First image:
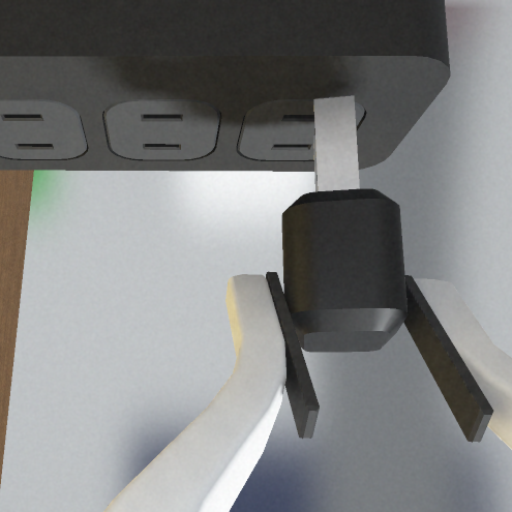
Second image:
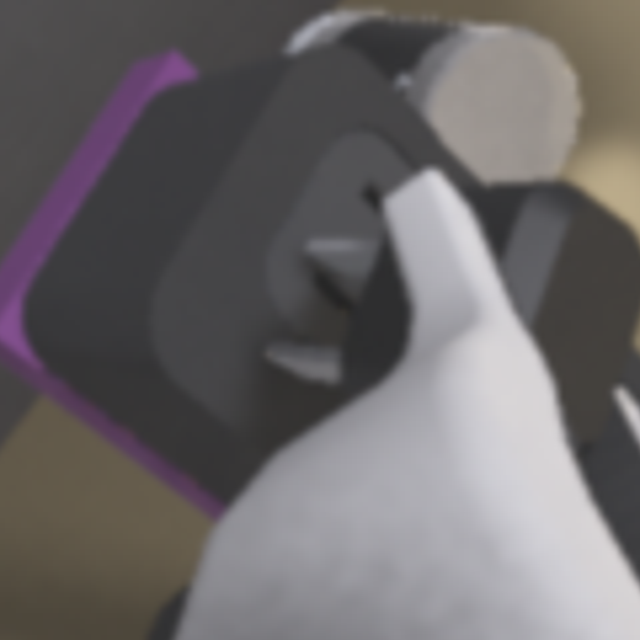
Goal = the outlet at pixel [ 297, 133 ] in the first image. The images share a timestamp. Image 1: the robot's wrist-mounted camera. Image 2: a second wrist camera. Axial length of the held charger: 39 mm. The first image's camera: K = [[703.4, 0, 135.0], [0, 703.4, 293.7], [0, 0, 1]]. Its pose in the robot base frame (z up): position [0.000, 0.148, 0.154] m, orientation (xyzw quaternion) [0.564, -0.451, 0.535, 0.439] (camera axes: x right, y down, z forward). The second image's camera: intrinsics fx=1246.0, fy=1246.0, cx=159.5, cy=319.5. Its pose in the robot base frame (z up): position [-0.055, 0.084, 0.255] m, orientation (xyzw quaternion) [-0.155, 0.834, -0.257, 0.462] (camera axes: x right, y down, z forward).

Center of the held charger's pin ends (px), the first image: (332, 116)
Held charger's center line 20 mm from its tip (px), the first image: (337, 226)
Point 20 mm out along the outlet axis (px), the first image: (300, 235)
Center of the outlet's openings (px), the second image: (360, 249)
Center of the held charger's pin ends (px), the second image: (306, 308)
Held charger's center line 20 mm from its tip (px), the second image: (428, 316)
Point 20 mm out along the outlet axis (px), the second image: (486, 243)
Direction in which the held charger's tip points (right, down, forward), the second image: [-0.51, -0.05, 0.86]
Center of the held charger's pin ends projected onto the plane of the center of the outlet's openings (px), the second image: (295, 307)
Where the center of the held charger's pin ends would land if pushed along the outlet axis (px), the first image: (331, 105)
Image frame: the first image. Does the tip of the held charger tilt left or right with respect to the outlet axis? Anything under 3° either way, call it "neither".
neither
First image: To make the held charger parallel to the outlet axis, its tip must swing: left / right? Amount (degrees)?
0.5° right
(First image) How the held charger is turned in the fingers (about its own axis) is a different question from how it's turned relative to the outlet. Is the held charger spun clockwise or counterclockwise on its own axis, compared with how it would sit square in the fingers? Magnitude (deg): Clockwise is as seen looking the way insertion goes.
14.7° counterclockwise
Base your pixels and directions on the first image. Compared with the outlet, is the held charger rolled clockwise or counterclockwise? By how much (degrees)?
11.2° counterclockwise
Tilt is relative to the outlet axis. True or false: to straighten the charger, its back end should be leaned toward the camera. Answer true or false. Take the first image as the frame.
false
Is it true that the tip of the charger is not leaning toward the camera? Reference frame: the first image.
Yes
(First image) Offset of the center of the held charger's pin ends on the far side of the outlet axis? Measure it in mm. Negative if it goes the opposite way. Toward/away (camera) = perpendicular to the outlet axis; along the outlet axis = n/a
-10.1
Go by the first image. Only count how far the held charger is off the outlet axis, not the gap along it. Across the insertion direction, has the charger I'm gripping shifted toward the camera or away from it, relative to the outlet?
It has shifted toward the camera.
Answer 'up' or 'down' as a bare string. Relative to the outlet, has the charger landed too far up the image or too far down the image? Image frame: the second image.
down
